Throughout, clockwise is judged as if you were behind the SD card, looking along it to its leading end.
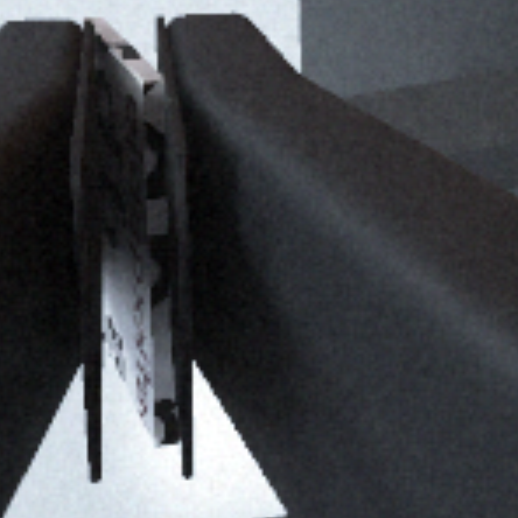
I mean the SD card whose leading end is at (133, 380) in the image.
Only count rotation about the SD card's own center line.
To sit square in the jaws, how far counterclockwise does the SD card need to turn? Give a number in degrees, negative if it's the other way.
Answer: -13
